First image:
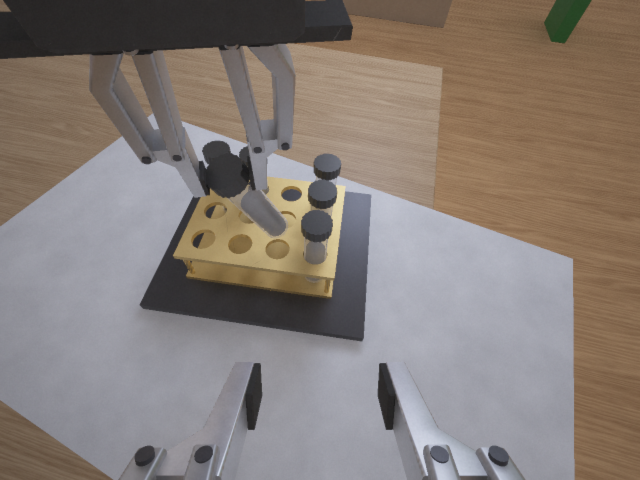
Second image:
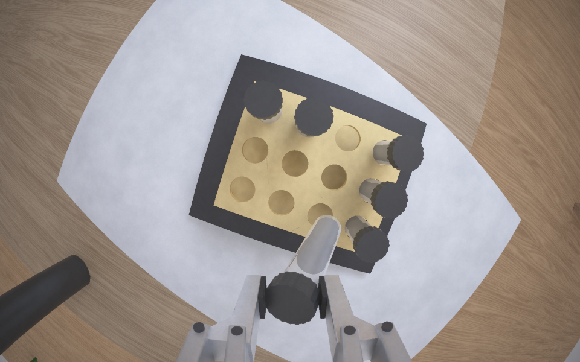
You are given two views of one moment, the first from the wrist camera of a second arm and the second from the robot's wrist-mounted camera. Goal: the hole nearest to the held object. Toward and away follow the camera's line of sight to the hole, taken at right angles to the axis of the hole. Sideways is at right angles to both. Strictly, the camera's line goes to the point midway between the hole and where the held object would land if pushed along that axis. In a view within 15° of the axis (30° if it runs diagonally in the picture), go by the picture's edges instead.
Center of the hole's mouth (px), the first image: (277, 248)
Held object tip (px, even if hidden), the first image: (277, 227)
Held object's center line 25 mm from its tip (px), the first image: (265, 215)
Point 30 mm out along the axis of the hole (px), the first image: (275, 230)
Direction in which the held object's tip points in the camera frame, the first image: [0.26, 0.36, 0.89]
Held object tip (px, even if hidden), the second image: (327, 227)
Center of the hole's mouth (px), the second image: (320, 215)
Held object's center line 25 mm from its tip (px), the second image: (320, 242)
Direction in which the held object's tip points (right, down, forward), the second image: [0.33, -0.27, 0.90]
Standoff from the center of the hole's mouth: 34 mm
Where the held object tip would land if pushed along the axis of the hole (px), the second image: (322, 216)
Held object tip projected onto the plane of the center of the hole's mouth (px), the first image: (279, 248)
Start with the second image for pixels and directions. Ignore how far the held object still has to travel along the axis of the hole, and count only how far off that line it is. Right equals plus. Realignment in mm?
-2 mm
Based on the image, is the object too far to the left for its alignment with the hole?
No
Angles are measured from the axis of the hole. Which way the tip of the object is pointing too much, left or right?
It points too much to the right.
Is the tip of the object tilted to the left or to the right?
The tip is tilted to the right.
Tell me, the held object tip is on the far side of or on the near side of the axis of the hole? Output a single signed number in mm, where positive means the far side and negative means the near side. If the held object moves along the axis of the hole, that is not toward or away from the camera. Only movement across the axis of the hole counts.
1
